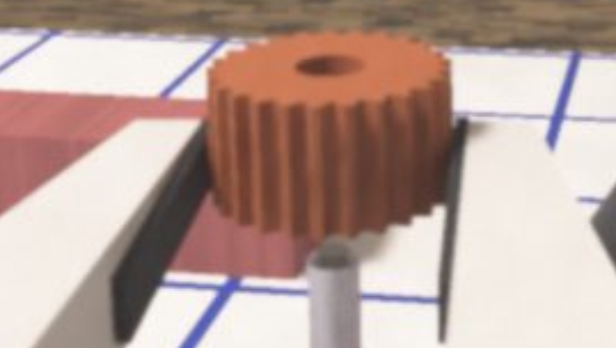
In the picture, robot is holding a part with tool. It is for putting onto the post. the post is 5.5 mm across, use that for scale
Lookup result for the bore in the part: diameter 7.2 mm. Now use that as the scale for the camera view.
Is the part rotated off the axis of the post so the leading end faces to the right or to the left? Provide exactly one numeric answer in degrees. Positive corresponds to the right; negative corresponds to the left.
0
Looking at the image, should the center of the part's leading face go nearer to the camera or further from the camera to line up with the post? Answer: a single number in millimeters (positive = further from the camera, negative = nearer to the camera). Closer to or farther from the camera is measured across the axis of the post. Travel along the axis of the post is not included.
-0.7
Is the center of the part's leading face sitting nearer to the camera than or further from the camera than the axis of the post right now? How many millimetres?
Further, 0.7 mm
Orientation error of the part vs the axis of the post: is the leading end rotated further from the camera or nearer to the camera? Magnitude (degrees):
0°
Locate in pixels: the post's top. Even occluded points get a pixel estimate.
[333, 249]
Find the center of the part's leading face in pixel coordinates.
[333, 190]
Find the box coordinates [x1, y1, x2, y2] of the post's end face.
[316, 242, 349, 256]
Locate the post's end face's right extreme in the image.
[349, 248]
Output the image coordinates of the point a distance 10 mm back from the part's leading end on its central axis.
[331, 98]
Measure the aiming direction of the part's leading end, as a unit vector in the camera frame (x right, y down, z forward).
[-0.01, 0.97, 0.25]
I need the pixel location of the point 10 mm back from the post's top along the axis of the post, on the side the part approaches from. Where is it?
[330, 159]
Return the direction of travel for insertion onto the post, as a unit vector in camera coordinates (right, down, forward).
[-0.01, 0.97, 0.24]
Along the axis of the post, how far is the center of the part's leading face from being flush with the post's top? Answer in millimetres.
6.3 mm
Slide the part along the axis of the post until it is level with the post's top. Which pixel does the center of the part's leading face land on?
[335, 246]
